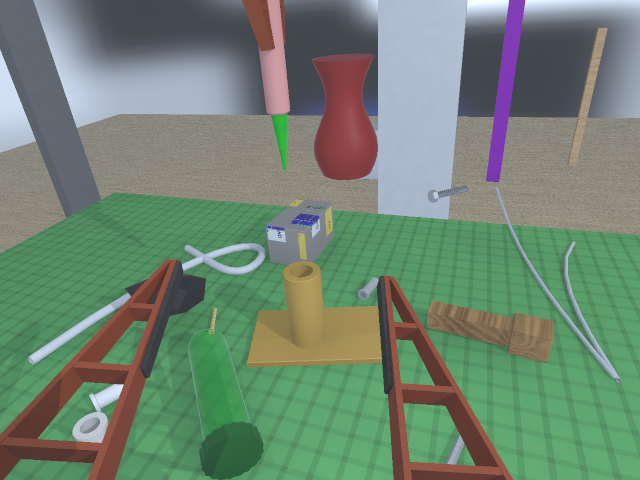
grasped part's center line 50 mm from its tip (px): (273, 69)
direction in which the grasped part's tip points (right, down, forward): [0.07, 0.88, 0.48]
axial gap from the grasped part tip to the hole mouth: 69.6 mm
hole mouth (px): (301, 270)
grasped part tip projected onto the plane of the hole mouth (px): (297, 279)
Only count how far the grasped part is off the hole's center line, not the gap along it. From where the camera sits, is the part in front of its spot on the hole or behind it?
in front
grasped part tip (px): (285, 170)
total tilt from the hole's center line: 0°
